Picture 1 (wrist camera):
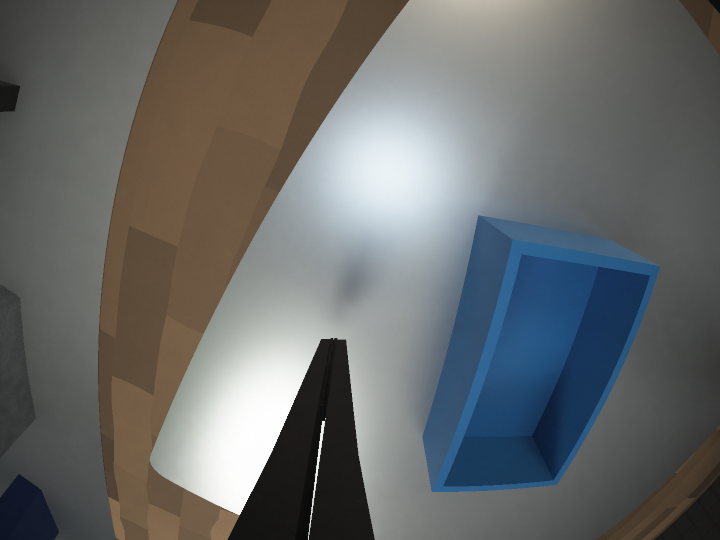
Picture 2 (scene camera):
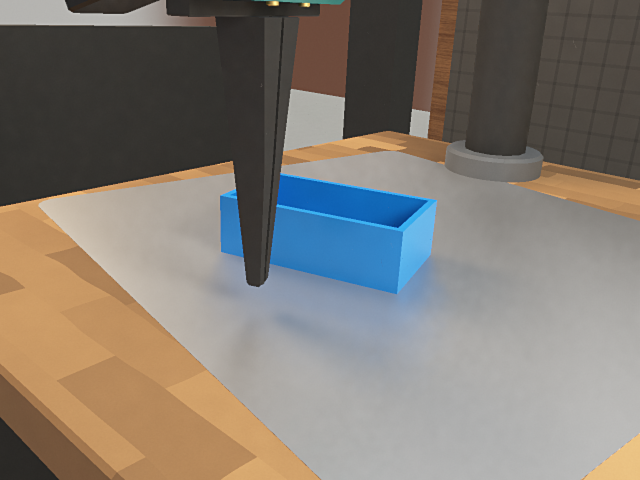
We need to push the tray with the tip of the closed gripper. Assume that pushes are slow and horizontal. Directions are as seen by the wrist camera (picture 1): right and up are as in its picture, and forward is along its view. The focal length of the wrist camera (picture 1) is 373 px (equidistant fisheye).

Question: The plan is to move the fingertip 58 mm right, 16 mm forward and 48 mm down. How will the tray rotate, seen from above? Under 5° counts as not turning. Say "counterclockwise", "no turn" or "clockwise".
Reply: counterclockwise

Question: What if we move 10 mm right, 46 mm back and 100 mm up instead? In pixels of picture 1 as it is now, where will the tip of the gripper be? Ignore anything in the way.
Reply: [360, 26]

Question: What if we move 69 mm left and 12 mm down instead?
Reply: [173, 367]

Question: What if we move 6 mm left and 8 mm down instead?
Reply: [319, 365]

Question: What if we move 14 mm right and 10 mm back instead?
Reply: [370, 350]
